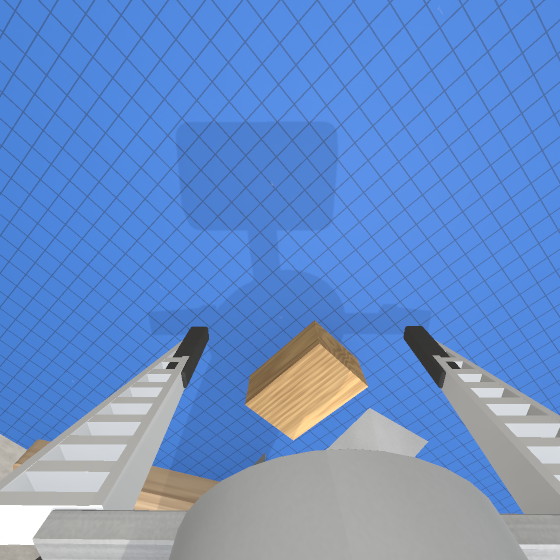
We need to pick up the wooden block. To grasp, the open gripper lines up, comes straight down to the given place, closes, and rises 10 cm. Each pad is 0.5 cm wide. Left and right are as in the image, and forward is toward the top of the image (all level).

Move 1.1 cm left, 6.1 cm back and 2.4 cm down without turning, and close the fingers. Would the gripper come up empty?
Yes

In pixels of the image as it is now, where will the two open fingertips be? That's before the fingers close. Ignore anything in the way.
(209, 393) and (356, 393)

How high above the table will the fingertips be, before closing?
0.6 cm

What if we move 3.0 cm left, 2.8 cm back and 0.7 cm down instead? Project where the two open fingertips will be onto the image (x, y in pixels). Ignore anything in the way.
(163, 369) and (336, 369)
